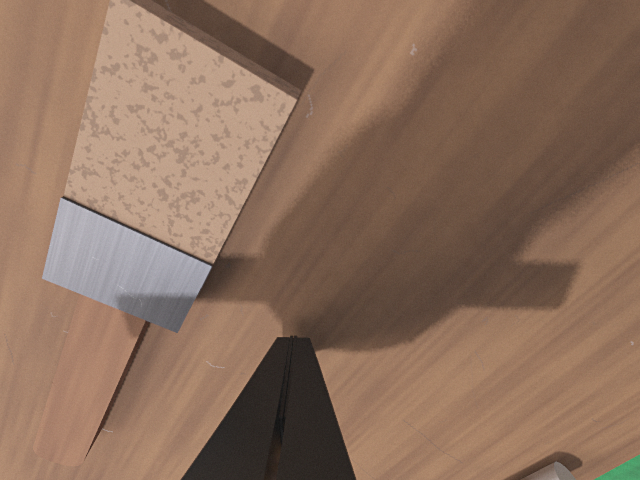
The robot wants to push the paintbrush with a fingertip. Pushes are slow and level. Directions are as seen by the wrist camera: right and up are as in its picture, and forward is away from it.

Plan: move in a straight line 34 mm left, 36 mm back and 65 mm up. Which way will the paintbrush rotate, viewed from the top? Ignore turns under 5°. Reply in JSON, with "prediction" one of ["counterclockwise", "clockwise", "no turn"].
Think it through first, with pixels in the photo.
The push goes from [294, 350] to [128, 105].
In the photo, it goes mostly up.
The center of mass is at [126, 285]. Projected to the push's height, it's at [130, 281].
The push's line passes right of the center of mass.
Pushing up, right of the center of mass, turns it counterclockwise.
Answer: {"prediction": "counterclockwise"}

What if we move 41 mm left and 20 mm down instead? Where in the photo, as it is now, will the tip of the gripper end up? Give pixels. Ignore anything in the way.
[164, 414]
